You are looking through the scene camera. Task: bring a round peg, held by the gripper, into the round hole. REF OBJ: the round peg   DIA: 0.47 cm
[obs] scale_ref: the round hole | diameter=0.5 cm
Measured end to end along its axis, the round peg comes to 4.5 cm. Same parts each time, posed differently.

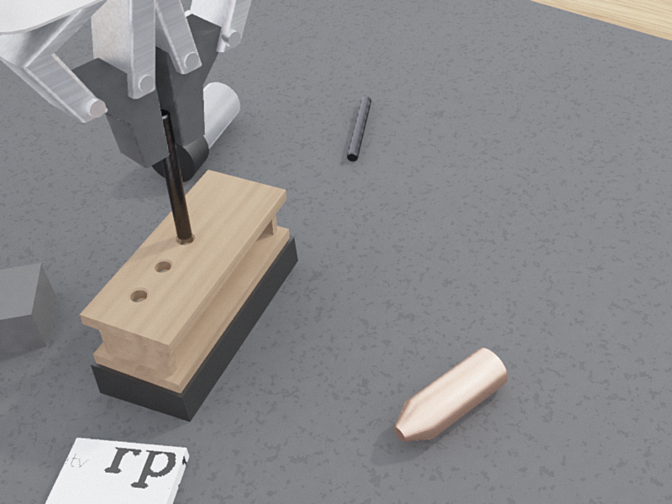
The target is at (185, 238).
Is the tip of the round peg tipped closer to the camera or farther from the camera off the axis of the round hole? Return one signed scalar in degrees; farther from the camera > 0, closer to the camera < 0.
0

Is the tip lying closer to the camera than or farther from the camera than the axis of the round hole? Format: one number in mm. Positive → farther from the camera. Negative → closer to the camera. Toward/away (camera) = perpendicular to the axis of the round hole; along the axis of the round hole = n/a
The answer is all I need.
0
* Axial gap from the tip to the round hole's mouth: 1 mm

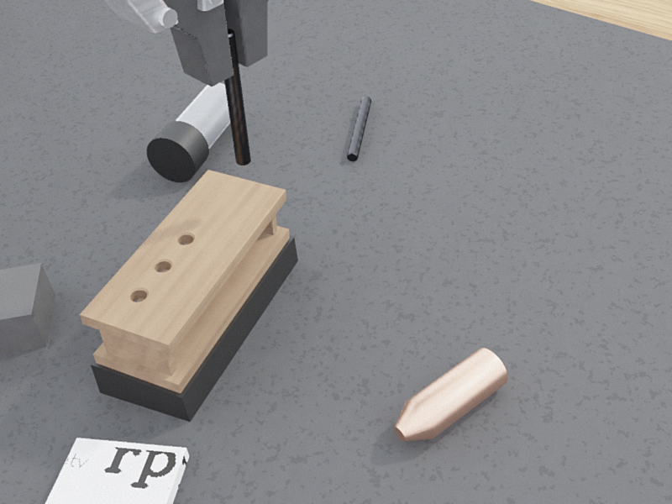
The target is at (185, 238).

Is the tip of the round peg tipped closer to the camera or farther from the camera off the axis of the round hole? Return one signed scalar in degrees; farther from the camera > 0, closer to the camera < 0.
2

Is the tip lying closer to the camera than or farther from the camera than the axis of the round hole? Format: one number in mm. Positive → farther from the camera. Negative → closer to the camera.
11
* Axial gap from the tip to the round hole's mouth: 18 mm

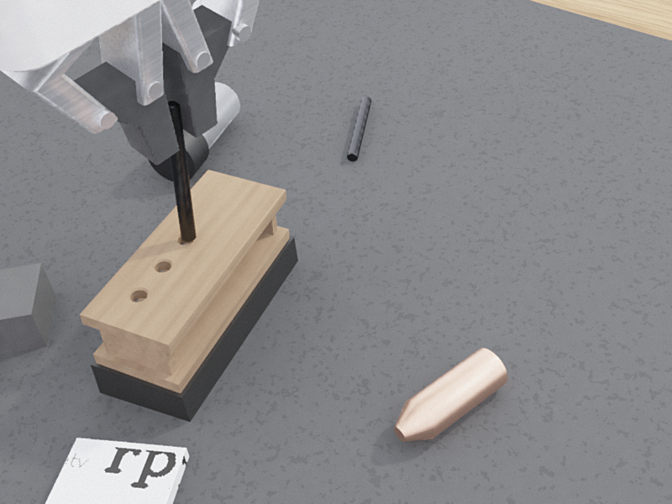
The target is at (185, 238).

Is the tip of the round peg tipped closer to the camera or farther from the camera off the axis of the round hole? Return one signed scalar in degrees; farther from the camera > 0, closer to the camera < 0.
-8

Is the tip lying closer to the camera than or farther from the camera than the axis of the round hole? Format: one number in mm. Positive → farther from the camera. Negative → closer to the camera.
-2
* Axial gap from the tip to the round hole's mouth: 1 mm

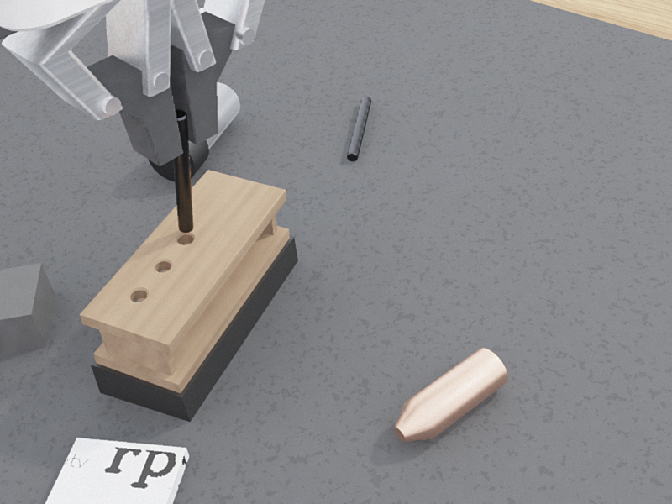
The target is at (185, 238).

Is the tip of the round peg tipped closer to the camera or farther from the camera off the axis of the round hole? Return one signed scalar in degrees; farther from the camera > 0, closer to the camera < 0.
6

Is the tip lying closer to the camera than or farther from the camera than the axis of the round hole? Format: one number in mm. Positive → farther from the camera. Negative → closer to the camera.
2
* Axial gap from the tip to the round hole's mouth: 2 mm

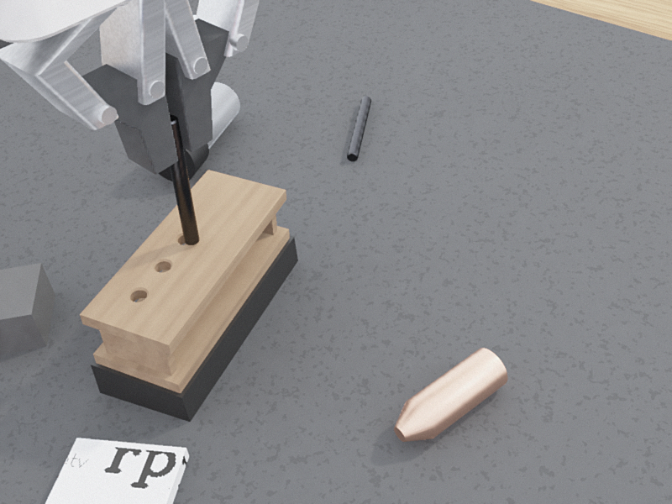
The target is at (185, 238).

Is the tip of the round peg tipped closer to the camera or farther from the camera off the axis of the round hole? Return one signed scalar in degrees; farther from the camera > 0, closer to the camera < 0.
0

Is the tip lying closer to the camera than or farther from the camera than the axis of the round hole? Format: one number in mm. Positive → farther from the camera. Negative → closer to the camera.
-3
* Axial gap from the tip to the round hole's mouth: 1 mm

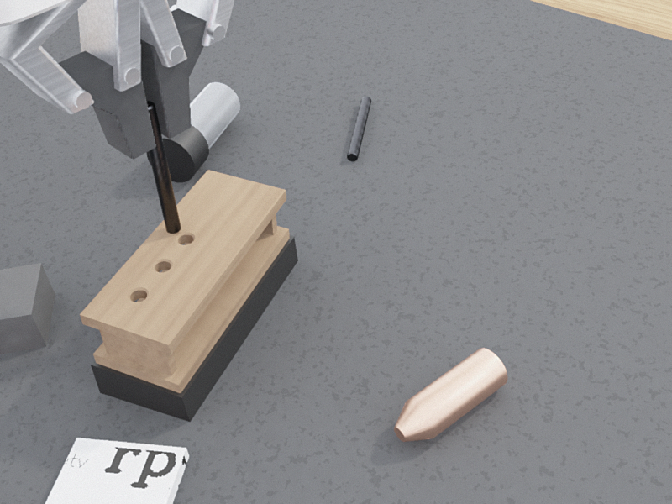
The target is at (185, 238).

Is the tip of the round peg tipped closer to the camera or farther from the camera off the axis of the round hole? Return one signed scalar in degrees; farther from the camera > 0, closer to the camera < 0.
-3

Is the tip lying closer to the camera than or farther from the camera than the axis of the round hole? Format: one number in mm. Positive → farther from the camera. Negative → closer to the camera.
5
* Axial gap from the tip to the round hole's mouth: 0 mm
